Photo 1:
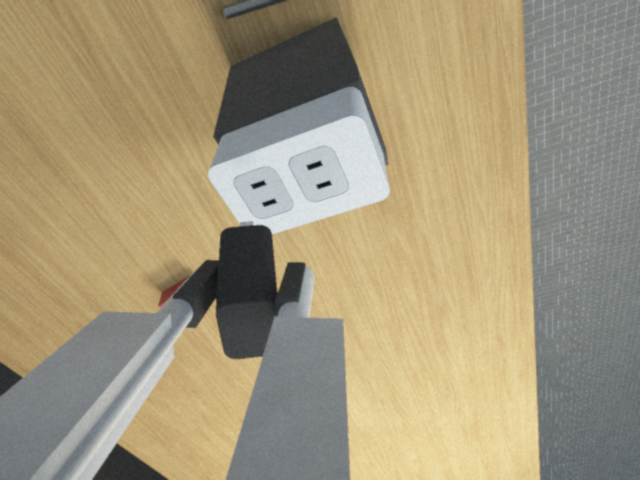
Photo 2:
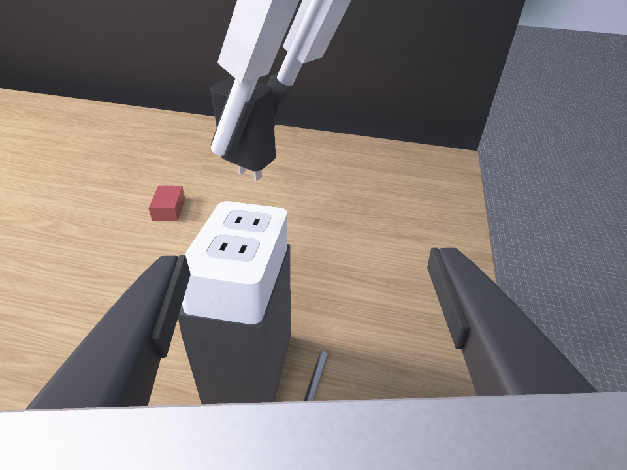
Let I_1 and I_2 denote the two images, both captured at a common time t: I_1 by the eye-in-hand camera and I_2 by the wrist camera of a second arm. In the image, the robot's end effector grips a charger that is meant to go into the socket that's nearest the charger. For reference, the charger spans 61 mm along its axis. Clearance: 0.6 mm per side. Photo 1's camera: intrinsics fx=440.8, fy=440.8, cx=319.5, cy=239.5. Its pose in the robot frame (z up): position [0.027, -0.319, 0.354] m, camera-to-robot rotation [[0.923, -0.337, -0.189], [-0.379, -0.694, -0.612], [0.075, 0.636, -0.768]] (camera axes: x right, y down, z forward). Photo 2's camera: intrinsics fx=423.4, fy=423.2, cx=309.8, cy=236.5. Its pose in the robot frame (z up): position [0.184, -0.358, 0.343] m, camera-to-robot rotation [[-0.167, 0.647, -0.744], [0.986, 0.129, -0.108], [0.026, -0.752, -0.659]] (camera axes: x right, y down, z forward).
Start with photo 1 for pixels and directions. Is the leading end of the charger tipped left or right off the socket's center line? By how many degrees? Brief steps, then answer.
Leading end at (248, 233)
50 mm back along its center line: (249, 310)
If it were straight, that would be at (230, 317)
The difference has a component of 17.7 px right
At about 2.61 px/mm, that's 17.7 / 2.61 = 6.8 mm
Its rear end leans asin(6.8 / 50) = 8° that way, so its leading end points left
So: 8 deg left
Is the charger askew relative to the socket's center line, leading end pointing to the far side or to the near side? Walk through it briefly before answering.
If it were straight, the charger would be seen about 42° from end-on
It's seen about 37° from end-on
Its rear end leans 42 - 37 = 5° to the near side, so its leading end points to the far side
So: far side
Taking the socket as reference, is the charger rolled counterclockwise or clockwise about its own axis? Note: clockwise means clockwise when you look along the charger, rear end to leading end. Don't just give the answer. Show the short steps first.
Across its leading end, its midline runs from (241, 233) to (254, 232)
Matched to the socket, that would run from (242, 235) to (254, 230)
So it's rolled about 22° clockwise
So: clockwise
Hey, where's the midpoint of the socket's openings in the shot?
(264, 193)
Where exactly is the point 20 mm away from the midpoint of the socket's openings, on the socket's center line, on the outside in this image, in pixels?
(259, 217)
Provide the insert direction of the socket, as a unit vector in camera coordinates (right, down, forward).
[0.02, -0.67, 0.75]
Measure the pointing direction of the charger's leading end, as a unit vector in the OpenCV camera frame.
[-0.14, -0.61, 0.78]
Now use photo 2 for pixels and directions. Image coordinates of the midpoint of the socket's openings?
(247, 220)
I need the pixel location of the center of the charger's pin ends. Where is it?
(250, 176)
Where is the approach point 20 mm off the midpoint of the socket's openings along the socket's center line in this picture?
(246, 195)
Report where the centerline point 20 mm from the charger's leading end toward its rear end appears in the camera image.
(247, 150)
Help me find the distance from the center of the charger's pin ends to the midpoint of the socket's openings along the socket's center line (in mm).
33.9
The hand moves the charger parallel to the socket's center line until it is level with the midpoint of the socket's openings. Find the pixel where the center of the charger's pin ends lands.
(252, 219)
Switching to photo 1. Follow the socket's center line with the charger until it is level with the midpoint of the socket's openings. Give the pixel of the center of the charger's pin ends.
(257, 191)
